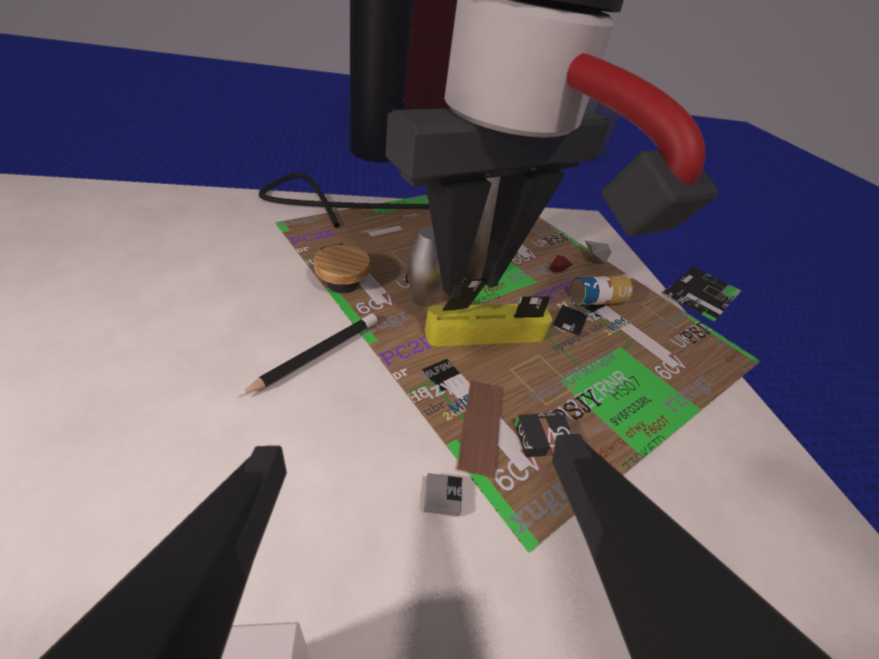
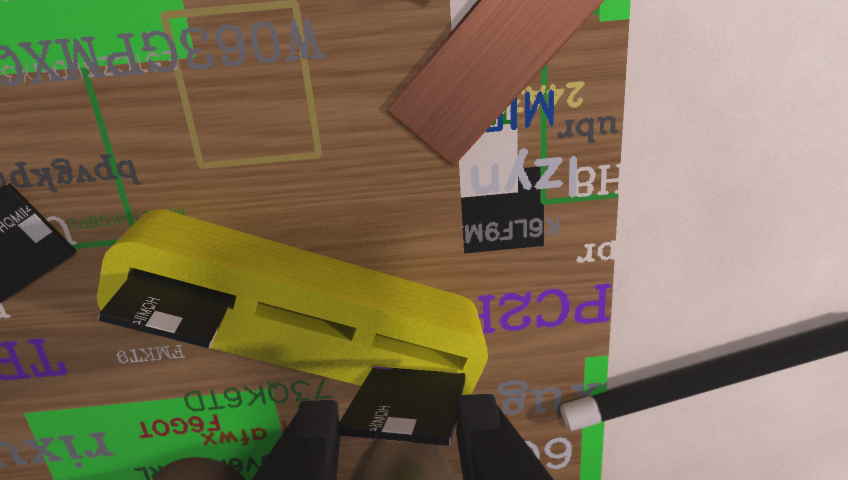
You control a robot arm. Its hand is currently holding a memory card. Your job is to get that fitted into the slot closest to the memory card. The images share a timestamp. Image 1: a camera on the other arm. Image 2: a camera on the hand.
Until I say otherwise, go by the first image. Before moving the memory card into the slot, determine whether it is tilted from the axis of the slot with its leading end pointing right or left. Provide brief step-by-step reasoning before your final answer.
Leading end at [455, 309]
30 mm back along its center line: [474, 282]
If it were straight, that would be at [461, 276]
The difference has a component of 13.2 px right
At about 1.41 px/mm, that's 13.2 / 1.41 = 9.4 mm
Its tail end leans asin(9.4 / 30) = 18° that way, so its leading end points left
So: Left
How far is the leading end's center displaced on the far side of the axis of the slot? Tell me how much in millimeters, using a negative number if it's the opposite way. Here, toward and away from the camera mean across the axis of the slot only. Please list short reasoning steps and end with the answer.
The first image: leading end at [455, 309], slot at [453, 317]
The second image: leading end at [418, 373], slot at [419, 352]
Let g be the gap along the axis, d the offset away from the first image's camera, and s the offset to the right in the first image
s ≈ -0.1 mm
In the first image it looks 6.7 mm out along the axis: 0.77 g + 0.64 d = 6.7
In the second image it looks -0.7 mm across the axis (right is positive): -0.7 d - 0.72 s = -0.7
Solving: g = 7.8 mm, d = 1.1 mm
So: 1.1
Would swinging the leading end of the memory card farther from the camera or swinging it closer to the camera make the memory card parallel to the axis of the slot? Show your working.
Leading end at [455, 309]
30 mm back along its center line: [474, 282]
If it were straight, that would be at [461, 276]
The difference has a component of 0.9 px closer to the camera
At about 0.8 px/mm, that's 0.9 / 0.8 = 1.1 mm
Its tail end leans asin(1.1 / 30) = 2° that way, so its leading end points farther from the camera
So: Closer
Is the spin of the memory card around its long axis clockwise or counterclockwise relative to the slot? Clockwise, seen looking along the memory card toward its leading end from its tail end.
Counterclockwise
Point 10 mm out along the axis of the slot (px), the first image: [455, 307]
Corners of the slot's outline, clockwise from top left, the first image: [436, 316], [468, 315], [470, 319], [437, 320]
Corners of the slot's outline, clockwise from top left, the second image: [375, 333], [467, 358], [462, 370], [370, 346]
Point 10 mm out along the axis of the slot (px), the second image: [421, 375]
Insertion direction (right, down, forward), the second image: [-0.06, -0.42, 0.91]
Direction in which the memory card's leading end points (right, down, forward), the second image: [0.16, -0.19, 0.97]
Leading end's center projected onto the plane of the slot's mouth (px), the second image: [417, 355]
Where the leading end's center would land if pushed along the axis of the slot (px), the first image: [453, 316]
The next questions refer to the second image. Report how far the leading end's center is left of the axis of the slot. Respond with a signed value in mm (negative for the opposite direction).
0.7
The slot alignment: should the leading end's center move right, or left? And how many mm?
0.7 mm right
